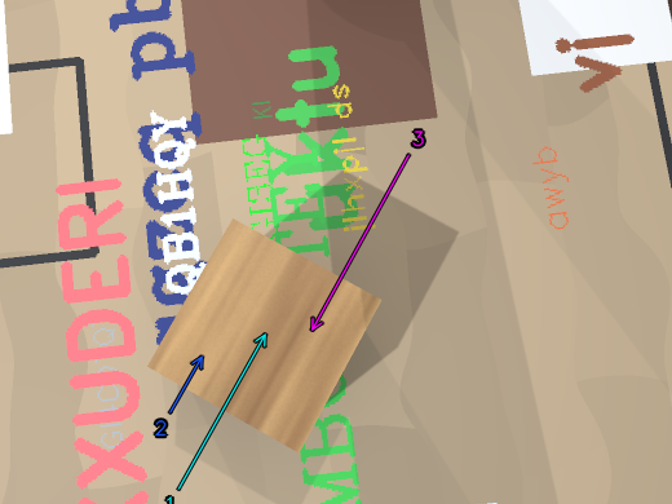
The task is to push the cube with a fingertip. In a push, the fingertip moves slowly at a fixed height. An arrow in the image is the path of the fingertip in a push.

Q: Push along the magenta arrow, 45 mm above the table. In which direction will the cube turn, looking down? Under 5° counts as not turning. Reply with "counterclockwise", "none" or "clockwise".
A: clockwise
